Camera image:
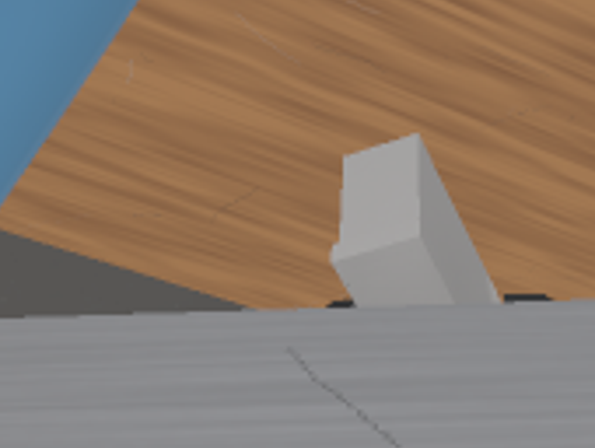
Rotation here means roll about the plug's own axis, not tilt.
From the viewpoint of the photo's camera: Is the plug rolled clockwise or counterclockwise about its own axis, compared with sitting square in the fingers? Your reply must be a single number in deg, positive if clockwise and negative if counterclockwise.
-19
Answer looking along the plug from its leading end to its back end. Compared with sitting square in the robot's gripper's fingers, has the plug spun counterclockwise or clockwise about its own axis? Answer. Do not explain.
clockwise
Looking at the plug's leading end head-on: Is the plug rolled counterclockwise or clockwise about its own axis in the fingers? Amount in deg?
clockwise, 19°
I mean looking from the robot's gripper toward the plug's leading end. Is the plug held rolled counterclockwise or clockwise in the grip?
counterclockwise
